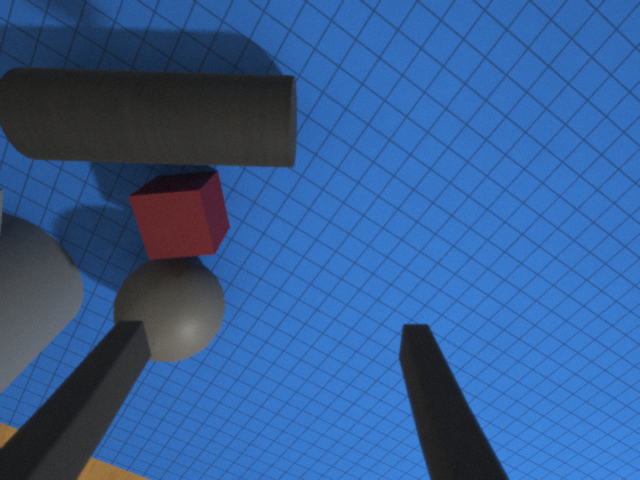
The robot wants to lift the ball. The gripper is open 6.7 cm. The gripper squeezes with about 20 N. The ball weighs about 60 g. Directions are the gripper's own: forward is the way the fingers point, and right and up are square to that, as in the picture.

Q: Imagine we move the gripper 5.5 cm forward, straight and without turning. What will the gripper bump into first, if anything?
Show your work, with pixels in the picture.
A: Path of the gripper's tip: (273, 340) to (290, 247)
Height above the table: 12.2 cm to 6.8 cm
Nothing is in the way.
Answer: Nothing

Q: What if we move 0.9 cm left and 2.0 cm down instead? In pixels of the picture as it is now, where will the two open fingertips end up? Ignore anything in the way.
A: (128, 392) and (361, 395)

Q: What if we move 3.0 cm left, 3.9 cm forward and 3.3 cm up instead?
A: (86, 175) and (294, 177)

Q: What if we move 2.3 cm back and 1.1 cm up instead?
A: (87, 374) and (427, 378)

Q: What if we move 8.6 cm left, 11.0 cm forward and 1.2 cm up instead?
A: (66, 174) and (196, 175)

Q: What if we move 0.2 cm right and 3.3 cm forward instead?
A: (194, 274) and (389, 277)

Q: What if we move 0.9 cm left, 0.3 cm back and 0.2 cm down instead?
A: (109, 353) and (365, 356)

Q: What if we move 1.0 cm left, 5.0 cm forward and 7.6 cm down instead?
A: (203, 393) and (345, 395)
